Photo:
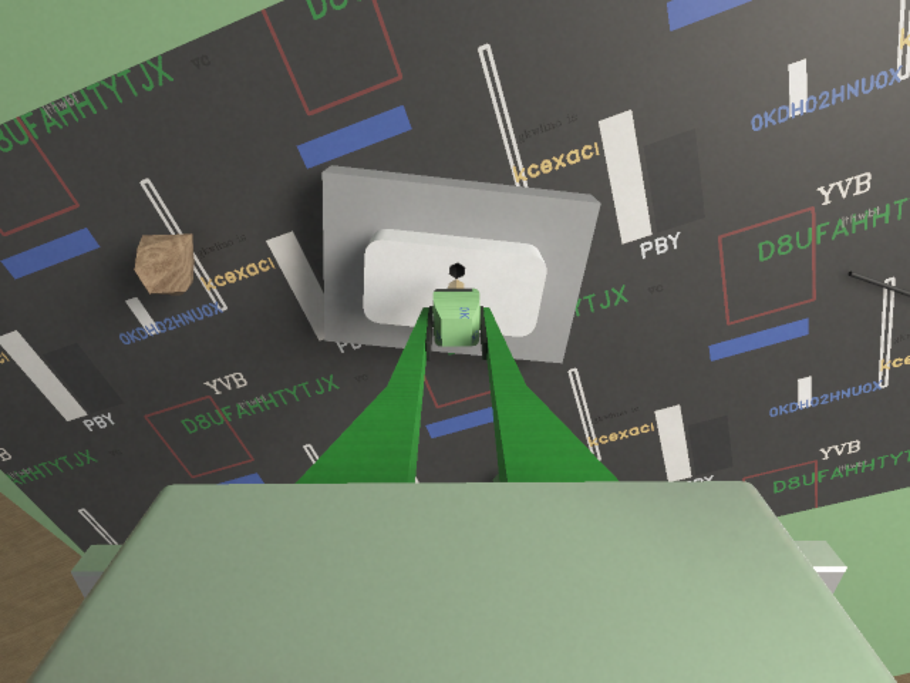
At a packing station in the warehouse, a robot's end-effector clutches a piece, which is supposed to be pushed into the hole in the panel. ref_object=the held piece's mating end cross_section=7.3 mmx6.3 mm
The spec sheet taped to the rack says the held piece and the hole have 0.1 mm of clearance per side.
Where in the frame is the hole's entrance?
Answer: [457, 270]
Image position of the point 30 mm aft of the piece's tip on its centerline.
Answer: [456, 319]
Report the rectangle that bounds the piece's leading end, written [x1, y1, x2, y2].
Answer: [448, 279, 464, 295]
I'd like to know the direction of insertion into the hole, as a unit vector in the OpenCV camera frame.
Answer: [0.00, -0.47, 0.88]
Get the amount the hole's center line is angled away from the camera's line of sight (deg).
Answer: 20°
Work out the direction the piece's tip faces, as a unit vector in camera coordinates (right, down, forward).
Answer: [0.00, -0.47, 0.88]
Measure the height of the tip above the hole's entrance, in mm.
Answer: 11 mm
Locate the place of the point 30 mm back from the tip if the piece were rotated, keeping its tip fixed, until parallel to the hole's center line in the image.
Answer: [456, 319]
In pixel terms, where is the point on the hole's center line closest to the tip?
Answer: [457, 280]
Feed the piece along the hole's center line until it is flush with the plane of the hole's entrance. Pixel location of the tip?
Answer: [456, 277]
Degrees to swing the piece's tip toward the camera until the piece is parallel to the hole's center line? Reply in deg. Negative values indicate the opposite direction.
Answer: 0
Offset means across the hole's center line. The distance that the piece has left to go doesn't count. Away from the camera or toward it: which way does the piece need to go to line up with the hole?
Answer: toward
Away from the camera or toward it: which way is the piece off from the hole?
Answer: away
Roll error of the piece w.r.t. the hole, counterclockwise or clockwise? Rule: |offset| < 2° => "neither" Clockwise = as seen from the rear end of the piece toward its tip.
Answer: Counterclockwise
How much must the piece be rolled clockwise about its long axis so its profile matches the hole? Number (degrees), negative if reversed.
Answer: 7
